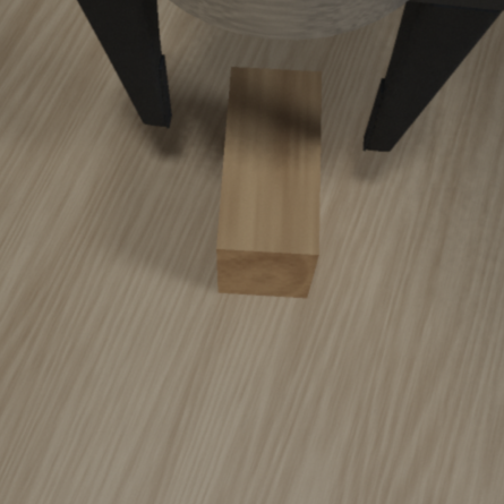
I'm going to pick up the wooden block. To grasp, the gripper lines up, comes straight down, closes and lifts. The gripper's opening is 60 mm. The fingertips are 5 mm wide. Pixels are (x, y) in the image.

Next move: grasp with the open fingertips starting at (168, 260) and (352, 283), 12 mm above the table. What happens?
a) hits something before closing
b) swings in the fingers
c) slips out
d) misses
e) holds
e
